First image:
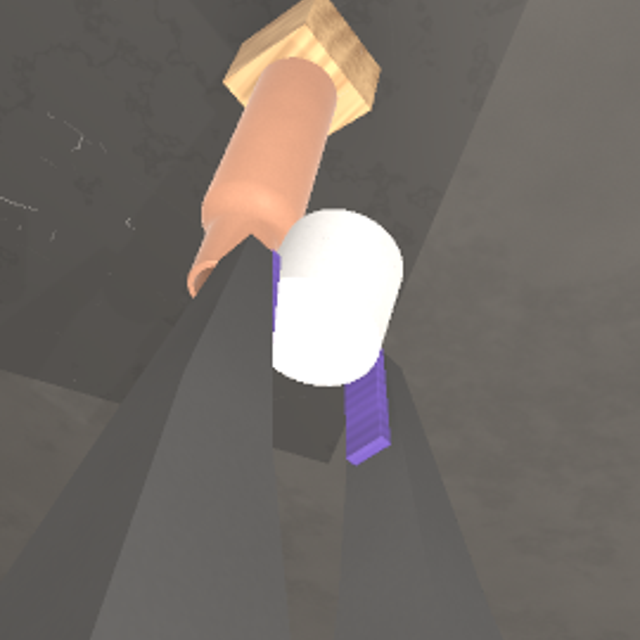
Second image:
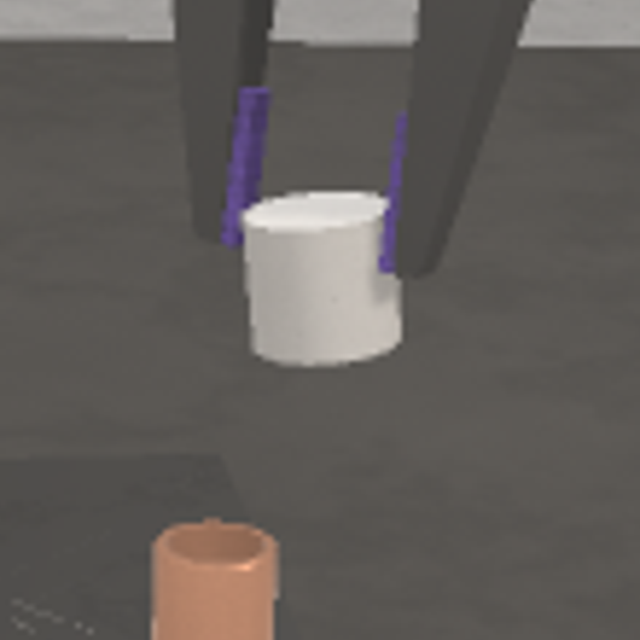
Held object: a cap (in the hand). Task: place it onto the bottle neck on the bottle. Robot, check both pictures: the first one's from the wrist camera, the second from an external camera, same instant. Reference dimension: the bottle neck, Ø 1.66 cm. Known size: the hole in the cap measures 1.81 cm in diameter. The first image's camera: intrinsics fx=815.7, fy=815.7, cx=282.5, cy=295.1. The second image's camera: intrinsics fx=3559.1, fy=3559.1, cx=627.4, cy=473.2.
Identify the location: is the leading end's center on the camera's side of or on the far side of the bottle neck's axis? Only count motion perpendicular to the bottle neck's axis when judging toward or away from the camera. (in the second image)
far side
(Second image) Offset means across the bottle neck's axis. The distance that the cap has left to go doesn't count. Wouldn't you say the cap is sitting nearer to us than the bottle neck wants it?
No
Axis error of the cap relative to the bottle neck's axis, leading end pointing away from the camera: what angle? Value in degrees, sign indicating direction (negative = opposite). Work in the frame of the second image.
-3
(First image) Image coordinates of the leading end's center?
[341, 262]
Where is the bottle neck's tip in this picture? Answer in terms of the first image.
[224, 290]
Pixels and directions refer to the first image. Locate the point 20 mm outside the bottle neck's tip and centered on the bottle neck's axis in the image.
[199, 358]
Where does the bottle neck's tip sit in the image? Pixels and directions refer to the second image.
[216, 543]
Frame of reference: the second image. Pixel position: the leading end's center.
[327, 344]
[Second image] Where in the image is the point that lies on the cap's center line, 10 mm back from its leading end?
[322, 277]
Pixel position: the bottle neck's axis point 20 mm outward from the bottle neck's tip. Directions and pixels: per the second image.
[221, 406]
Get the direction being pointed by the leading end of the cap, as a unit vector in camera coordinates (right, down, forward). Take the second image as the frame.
[0.05, 0.95, 0.32]
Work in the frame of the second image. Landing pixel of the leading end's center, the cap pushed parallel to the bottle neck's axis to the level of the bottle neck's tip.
[322, 455]
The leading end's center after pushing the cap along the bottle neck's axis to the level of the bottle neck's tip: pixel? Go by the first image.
[355, 202]
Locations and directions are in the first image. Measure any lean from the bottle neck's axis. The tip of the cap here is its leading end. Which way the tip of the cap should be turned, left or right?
It should be turned to the left.
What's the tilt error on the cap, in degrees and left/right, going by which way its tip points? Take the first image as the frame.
7° right
